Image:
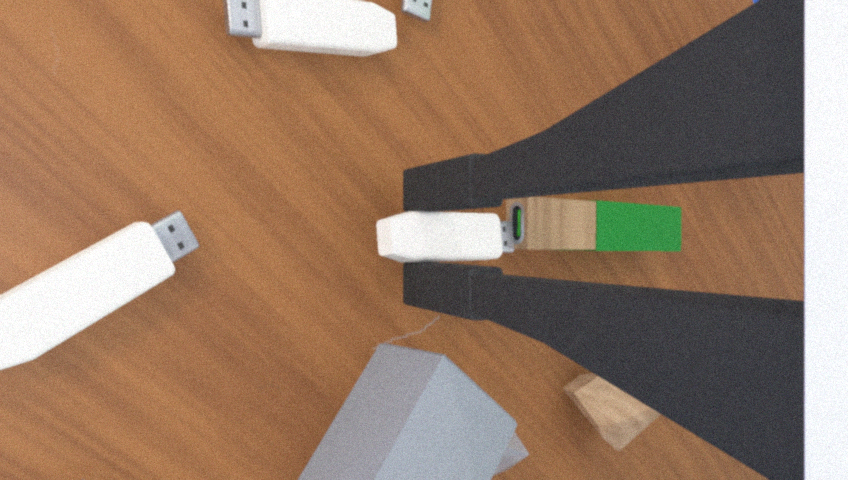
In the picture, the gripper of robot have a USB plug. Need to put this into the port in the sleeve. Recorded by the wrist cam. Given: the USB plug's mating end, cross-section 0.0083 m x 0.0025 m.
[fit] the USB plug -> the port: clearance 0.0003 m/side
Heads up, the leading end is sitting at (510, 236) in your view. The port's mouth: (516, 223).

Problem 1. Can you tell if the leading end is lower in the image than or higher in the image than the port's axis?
lower

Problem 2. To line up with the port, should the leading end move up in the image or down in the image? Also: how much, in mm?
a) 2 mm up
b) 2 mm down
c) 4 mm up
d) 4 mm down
c

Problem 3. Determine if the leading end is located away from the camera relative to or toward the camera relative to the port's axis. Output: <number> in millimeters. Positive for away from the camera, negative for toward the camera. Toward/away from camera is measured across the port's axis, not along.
1

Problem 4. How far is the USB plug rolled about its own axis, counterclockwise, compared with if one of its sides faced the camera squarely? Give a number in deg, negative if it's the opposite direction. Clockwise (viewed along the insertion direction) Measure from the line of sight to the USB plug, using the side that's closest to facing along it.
7

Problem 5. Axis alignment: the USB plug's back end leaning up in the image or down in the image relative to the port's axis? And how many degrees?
down, 1°

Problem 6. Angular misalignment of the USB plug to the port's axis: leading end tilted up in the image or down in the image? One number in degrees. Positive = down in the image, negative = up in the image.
-1

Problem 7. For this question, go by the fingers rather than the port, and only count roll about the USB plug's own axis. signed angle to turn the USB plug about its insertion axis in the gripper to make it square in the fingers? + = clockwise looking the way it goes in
+7°

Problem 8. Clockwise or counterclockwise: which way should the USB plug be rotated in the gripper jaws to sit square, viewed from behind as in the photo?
Clockwise

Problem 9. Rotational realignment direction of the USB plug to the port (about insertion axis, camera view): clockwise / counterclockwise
clockwise

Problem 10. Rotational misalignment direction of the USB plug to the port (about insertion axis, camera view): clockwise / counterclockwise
counterclockwise
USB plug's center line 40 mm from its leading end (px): (385, 236)
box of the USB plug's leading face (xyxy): [505, 220, 514, 252]
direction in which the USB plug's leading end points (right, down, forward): [0.77, 0.00, 0.64]
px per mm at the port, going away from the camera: 2.9
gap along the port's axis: 1 mm
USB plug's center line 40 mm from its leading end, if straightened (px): (385, 234)
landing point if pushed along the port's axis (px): (512, 237)
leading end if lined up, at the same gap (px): (514, 222)
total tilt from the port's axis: 1°
